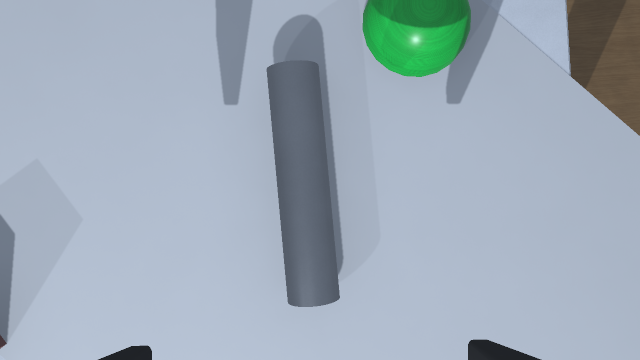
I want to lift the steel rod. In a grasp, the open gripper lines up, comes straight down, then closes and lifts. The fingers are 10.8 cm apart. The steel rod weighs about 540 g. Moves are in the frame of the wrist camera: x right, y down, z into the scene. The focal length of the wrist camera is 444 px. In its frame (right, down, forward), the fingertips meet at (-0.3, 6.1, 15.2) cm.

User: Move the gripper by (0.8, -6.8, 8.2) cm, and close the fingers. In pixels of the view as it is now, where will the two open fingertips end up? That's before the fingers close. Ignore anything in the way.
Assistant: (226, 168) and (431, 166)

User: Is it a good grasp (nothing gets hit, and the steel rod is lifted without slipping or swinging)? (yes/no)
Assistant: yes

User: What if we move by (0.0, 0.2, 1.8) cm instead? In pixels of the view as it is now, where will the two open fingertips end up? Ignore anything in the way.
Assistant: (169, 347) and (452, 341)

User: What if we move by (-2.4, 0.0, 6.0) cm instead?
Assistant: (148, 310) and (375, 306)

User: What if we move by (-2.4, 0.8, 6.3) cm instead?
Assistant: (151, 324) and (375, 320)
